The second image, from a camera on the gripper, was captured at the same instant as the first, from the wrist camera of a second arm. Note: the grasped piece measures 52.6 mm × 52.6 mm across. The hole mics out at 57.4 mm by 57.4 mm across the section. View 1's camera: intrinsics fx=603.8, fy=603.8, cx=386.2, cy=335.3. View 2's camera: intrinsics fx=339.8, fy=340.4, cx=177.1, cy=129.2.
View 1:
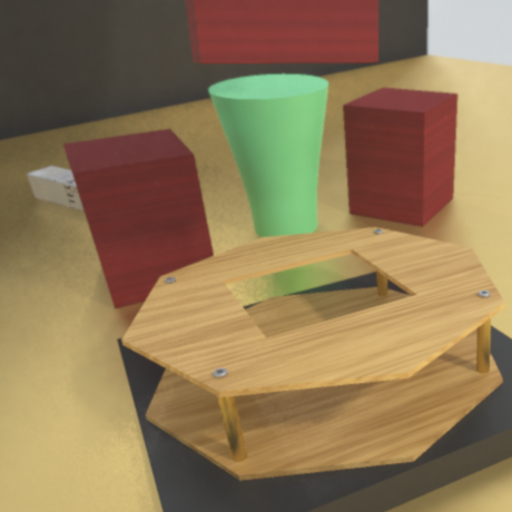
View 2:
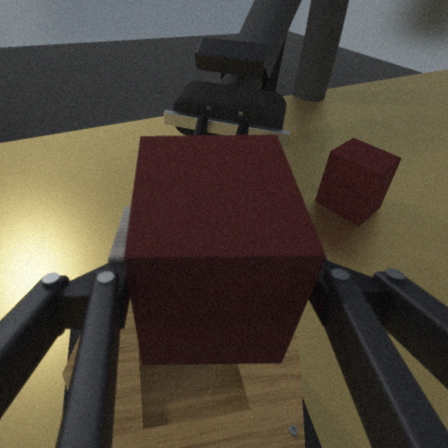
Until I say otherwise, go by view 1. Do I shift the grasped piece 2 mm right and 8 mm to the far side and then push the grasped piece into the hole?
No. That move goes the wrong way. Swing the grasped piece's rear end 4.1 degrees left and 3.3 degrees to the near side, pivoting on its leading end. Turn it 8.8 degrees counterclockwise, as seen from its rear end. Move the grasped piece 2 mm right and 8 mm to the near side. Then push it straight in.
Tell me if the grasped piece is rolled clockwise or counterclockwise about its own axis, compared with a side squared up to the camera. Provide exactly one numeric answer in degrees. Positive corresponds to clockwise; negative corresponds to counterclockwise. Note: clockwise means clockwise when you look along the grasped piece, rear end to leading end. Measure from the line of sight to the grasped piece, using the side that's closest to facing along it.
-9.4
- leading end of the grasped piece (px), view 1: (278, 62)
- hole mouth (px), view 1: (315, 287)
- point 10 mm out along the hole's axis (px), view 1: (312, 262)
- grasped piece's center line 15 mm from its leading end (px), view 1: (275, 11)
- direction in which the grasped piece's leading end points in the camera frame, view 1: [0.00, 0.91, 0.42]
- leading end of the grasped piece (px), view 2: (206, 295)
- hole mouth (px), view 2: (188, 357)
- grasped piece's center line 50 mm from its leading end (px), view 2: (212, 221)
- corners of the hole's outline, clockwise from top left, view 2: (136, 315), (222, 304), (251, 409), (143, 428)
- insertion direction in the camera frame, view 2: [-0.07, 0.83, 0.55]
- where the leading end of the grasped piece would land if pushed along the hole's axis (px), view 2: (190, 374)
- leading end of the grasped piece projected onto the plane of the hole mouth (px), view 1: (308, 279)
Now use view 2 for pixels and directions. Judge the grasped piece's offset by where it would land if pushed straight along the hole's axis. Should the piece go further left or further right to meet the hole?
left
